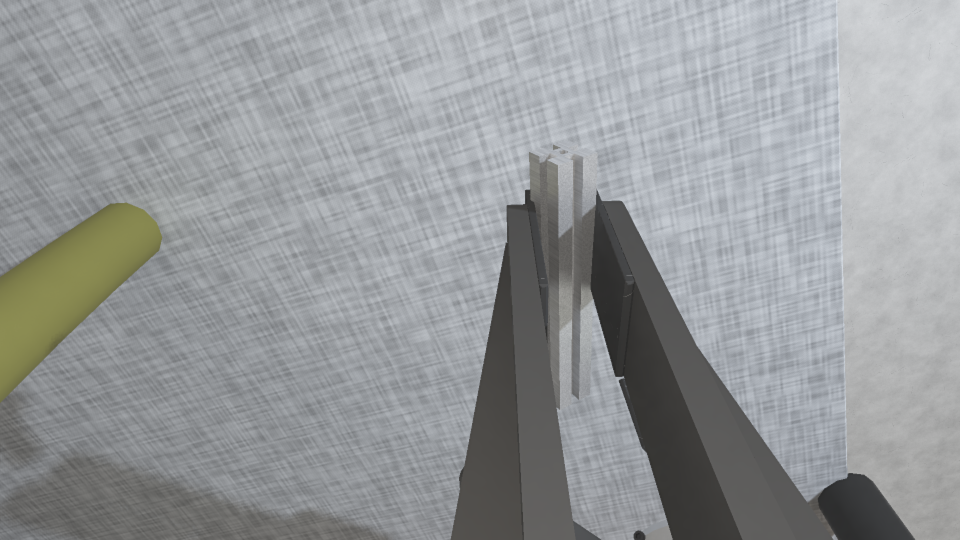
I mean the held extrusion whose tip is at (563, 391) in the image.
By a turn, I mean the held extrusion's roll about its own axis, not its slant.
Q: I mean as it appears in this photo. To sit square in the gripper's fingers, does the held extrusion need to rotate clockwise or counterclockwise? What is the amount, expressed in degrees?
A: 31.2 degrees clockwise
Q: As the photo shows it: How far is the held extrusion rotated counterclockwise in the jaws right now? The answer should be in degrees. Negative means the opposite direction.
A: 31.2
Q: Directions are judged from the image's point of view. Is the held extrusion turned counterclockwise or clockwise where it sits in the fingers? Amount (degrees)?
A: 31.2 degrees counterclockwise
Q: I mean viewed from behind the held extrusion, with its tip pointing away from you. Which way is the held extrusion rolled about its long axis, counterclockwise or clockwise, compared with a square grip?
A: Counterclockwise
